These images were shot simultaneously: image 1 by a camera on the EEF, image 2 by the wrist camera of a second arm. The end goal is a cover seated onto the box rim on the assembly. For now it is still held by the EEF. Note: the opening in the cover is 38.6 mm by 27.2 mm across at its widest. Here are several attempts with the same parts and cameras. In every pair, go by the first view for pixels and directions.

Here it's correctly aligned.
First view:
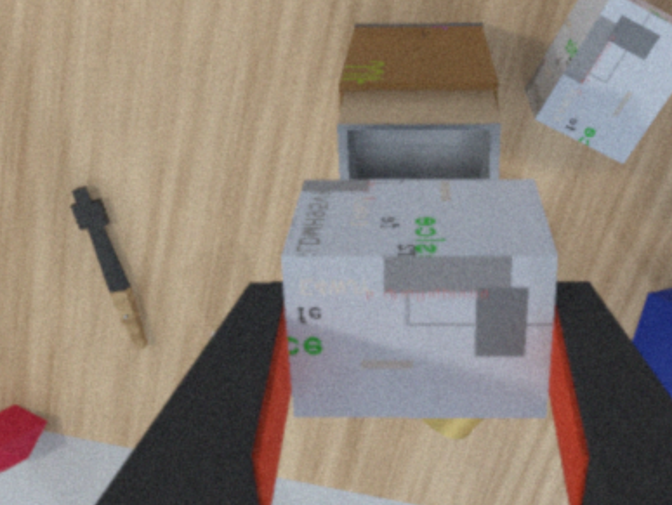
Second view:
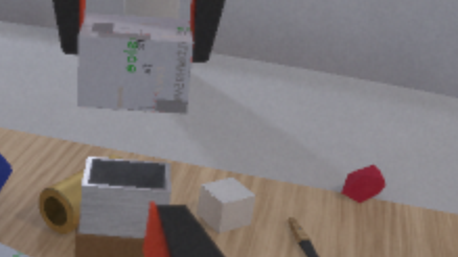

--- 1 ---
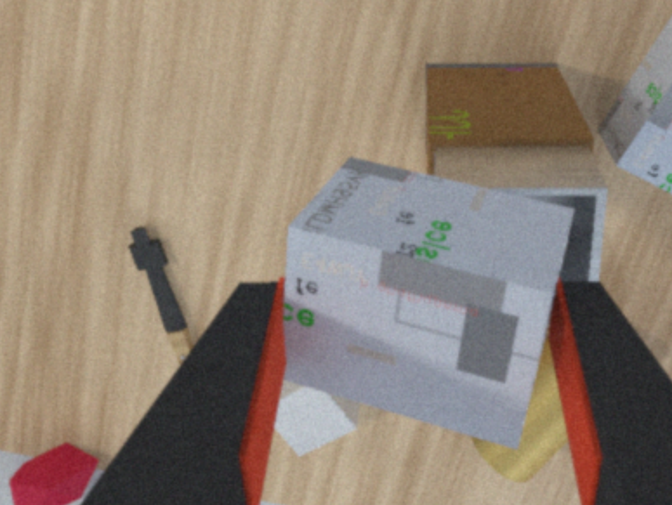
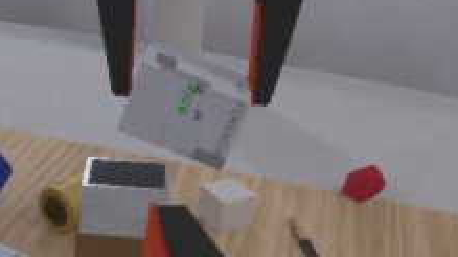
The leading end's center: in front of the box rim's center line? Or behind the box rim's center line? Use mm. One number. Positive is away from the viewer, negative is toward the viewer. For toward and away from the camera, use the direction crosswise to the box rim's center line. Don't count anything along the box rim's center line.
-14
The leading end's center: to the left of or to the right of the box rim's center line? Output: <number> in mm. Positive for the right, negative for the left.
-15
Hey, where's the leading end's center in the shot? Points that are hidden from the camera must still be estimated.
(448, 253)
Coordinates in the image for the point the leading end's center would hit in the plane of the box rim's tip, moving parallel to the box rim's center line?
(444, 195)
